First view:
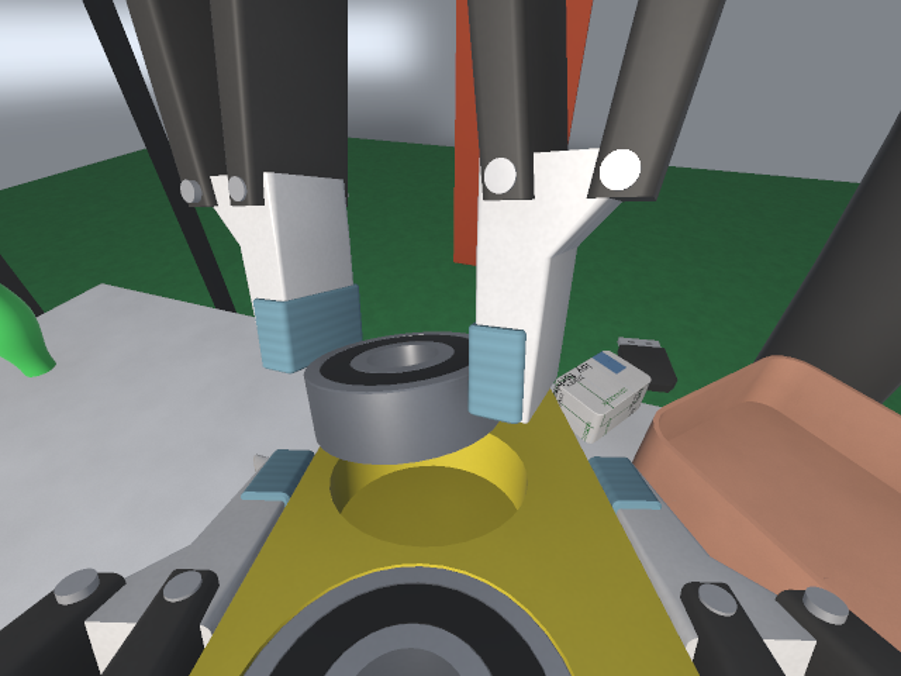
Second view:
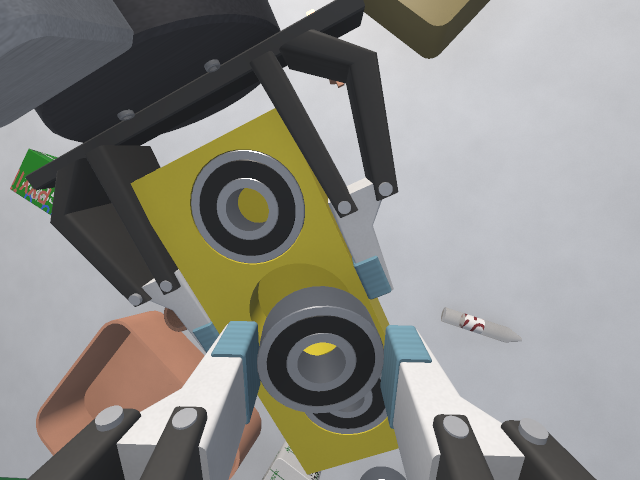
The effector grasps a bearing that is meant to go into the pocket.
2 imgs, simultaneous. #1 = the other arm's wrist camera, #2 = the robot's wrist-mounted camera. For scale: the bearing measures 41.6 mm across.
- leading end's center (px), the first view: (410, 413)
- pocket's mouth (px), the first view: (429, 469)
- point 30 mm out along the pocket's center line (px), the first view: (430, 339)
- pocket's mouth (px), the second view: (301, 312)
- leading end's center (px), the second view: (318, 337)
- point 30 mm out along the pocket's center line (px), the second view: (290, 364)
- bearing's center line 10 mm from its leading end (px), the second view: (320, 355)
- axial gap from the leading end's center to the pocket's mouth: 9.9 mm
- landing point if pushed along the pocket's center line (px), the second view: (319, 322)
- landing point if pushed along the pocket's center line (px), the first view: (410, 451)
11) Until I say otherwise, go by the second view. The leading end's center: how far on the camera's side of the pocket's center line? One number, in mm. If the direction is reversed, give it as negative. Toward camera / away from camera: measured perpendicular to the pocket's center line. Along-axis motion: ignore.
-3.2
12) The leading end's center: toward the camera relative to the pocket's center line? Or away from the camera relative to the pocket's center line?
away
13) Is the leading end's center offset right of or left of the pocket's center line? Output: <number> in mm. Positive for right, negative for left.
7.9
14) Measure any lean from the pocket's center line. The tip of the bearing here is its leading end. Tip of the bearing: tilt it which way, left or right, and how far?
7.0° to the right
